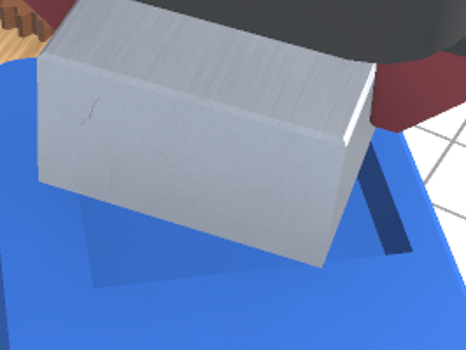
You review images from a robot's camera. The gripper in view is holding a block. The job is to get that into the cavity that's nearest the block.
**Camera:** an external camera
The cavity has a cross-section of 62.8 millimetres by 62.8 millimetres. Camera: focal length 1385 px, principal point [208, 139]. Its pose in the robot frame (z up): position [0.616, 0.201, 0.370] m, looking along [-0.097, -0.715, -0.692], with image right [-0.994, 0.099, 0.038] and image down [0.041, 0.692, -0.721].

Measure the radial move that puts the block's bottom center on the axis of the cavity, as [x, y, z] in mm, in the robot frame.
[-0.8, -1.5, 0.0]
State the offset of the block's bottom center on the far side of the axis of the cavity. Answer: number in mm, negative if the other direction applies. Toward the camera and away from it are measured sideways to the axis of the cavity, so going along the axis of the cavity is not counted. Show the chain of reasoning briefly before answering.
Bottom at [224, 132], cavity at [225, 156]
Gap along the axis ≈ 8.4 mm
Pushed straight in, it lands at [222, 161]
Its miss has a component of 5.6 px toward the camera
Scale that way ≈ 3.38 px/mm
Offset = 5.6 / 3.38 = 1.7 mm
=> -1.7
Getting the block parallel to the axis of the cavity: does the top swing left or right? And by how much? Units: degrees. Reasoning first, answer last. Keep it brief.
Bottom at [224, 132]
20 mm back along its center line: [233, 57]
If it were straight, that would be at [229, 57]
The difference has a component of 4.0 px right
At about 5.18 px/mm, that's 4.0 / 5.18 = 0.8 mm
Its top leans asin(0.8 / 20) = 2° that way, so its bottom points left
=> Left, 2 deg
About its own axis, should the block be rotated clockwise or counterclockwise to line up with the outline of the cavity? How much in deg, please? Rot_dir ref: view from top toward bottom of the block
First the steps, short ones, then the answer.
Across its bottom, its midline runs from [98, 95] to [354, 170]
Matched to the cavity, that would run from [89, 141] to [354, 123]
So it's rolled about 29° clockwise
=> Counterclockwise, 29 deg
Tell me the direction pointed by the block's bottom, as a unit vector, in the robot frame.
[0.04, 0.00, -1.00]
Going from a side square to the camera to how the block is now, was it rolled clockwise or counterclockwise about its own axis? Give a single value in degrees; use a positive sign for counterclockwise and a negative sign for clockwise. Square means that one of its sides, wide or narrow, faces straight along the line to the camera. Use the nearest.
-14
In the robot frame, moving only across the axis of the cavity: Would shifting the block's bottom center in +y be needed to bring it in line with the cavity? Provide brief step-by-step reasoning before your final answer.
Move right ≈ 0.5 mm, along [-0.99, 0.15, 0.00]
Move away from the camera ≈ 1.6 mm, along [-0.15, -0.99, 0.00]
y: 0.5 × 0.15 + 1.6 × -0.99 = -1.5 mm
=> No
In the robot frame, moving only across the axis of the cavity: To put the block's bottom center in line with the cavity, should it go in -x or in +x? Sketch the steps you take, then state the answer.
Move right ≈ 0.5 mm, along [-0.99, 0.15, 0.00]
Move away from the camera ≈ 1.6 mm, along [-0.15, -0.99, 0.00]
x: 0.5 × -0.99 + 1.6 × -0.15 = -0.7 mm
=> -x
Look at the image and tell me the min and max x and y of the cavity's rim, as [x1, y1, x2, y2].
[58, 46, 413, 288]
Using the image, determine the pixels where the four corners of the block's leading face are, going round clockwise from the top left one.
[146, 19], [386, 86], [317, 266], [44, 182]
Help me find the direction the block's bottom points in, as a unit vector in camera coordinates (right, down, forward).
[-0.08, 0.72, 0.69]
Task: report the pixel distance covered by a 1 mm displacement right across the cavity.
4.8
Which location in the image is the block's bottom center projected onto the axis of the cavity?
[227, 127]
